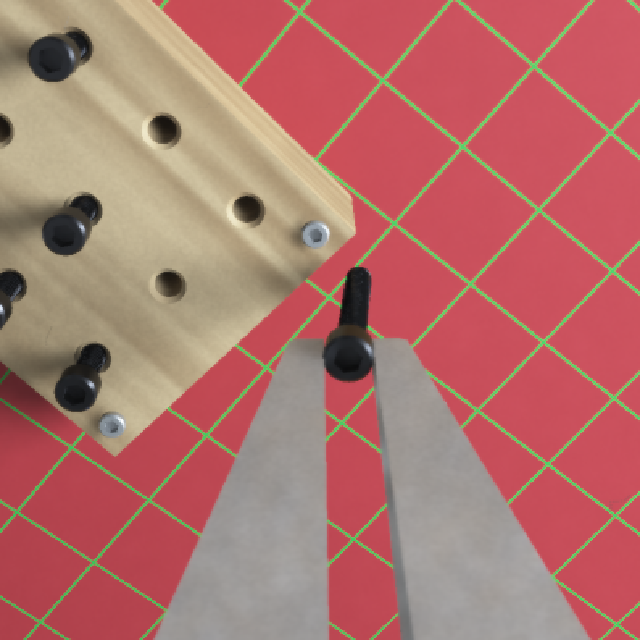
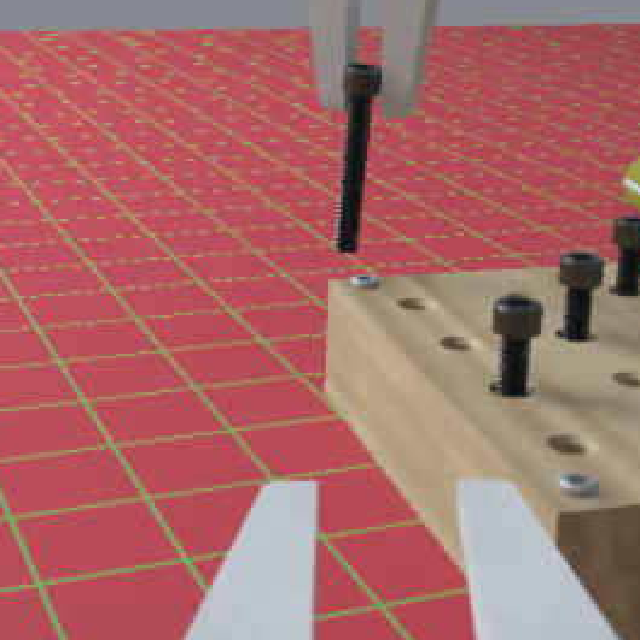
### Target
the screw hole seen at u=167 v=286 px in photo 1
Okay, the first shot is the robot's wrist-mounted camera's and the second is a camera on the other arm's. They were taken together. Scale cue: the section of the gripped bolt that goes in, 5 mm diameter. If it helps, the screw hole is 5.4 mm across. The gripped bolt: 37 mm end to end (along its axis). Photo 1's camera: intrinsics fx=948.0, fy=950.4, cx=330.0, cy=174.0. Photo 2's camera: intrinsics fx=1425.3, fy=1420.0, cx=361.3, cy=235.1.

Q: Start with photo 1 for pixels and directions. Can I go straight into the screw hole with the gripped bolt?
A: Not yet. Swing the gripped bolt's back end 5 deg right and 2 deg to the far side, pivoting on its tip. Shift the gripped bolt 35.9 mm left and 8.8 mm to the far side. Then slide it straight in.
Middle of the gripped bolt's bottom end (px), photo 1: [358, 277]
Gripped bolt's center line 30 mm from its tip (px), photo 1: [350, 341]
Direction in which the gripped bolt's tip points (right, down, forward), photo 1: [0.07, -0.23, 0.97]
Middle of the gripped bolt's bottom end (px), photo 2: [345, 249]
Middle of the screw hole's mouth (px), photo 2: [524, 297]
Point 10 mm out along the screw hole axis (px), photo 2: [528, 247]
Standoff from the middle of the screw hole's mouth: 4.2 mm
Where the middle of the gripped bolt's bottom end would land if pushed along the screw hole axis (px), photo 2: [344, 269]
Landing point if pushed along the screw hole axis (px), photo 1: [357, 269]
